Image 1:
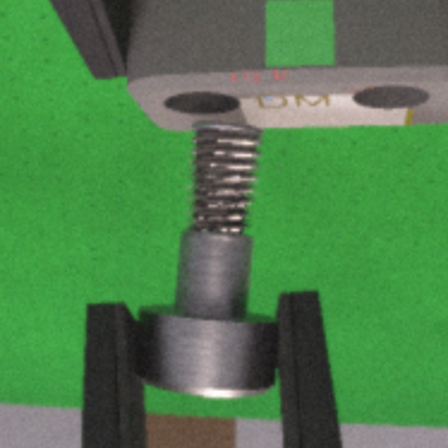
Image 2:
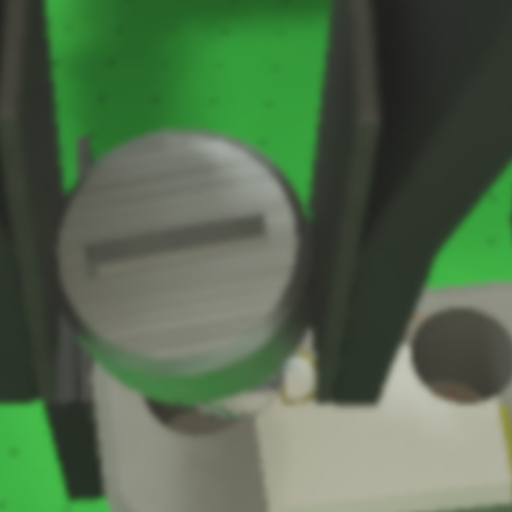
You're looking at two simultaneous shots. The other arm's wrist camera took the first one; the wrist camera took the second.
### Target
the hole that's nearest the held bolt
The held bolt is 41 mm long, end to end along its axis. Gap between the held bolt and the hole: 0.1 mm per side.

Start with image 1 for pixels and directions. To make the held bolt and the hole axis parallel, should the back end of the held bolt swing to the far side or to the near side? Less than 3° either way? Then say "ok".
near side

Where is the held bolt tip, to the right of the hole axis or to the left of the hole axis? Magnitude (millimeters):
right, 4.1 mm

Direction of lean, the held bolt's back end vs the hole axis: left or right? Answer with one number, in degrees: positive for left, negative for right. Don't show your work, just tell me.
5
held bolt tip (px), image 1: (228, 126)
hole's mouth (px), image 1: (202, 103)
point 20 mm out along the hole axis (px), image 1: (201, 228)
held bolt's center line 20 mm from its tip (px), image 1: (215, 253)
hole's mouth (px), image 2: (197, 385)
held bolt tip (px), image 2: (234, 368)
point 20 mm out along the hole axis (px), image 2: (188, 303)
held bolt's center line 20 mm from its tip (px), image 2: (209, 315)
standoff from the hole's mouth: 3.9 mm
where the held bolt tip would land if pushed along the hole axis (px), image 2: (234, 383)
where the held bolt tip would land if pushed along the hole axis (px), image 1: (228, 103)

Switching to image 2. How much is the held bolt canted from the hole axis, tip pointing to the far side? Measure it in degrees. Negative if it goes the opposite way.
9

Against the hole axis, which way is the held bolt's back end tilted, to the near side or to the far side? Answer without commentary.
near side
